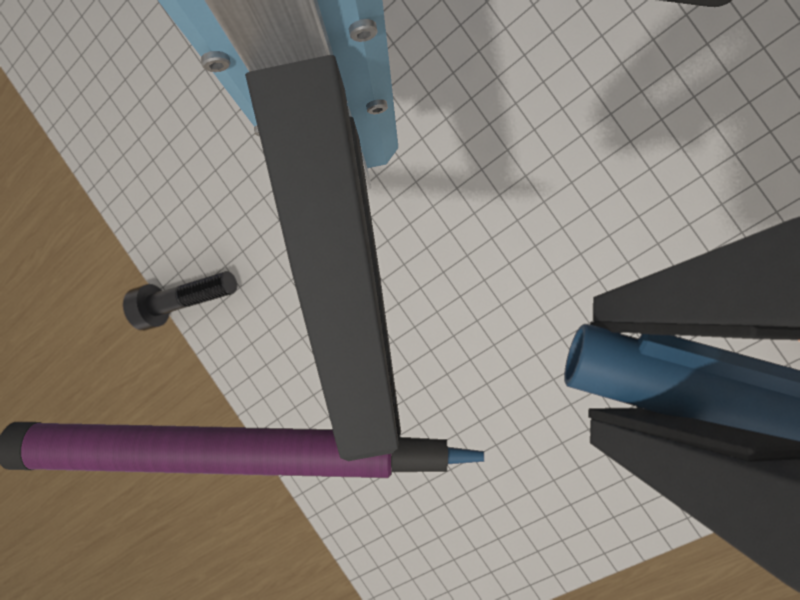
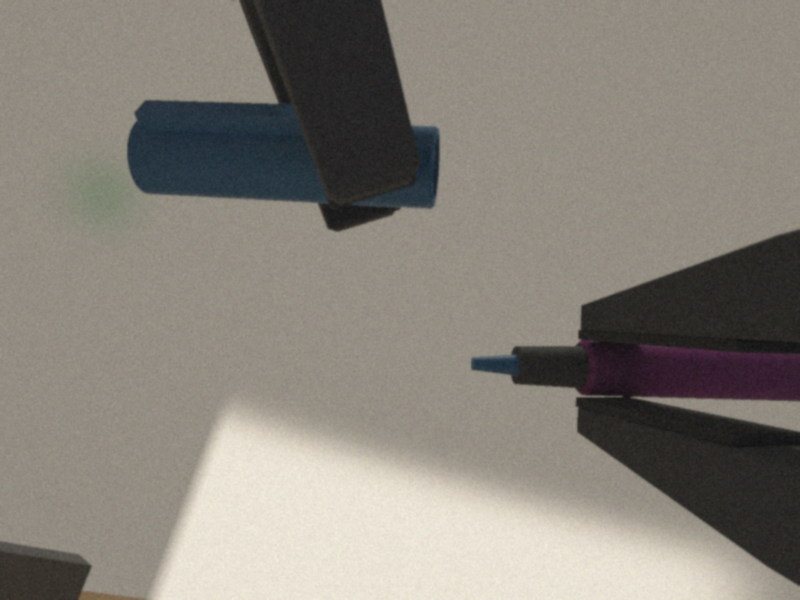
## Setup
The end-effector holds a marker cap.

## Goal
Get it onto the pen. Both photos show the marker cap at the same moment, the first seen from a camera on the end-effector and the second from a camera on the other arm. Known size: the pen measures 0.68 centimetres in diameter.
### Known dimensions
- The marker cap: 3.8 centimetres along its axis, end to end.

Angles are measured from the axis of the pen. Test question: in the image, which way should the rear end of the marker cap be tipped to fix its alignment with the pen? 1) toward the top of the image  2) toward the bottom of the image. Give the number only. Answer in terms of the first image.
1
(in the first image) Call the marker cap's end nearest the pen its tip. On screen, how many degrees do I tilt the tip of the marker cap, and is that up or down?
15°, down
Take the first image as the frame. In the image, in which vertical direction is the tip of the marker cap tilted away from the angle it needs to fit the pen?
Up
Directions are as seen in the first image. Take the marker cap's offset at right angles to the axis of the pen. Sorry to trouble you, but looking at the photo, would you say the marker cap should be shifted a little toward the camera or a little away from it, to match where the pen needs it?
away
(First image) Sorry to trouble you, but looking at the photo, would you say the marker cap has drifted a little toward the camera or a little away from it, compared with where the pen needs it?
toward
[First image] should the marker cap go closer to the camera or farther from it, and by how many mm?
farther from the camera, 27.4 mm
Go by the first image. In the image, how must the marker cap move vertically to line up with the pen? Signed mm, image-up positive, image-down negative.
-17.3 mm
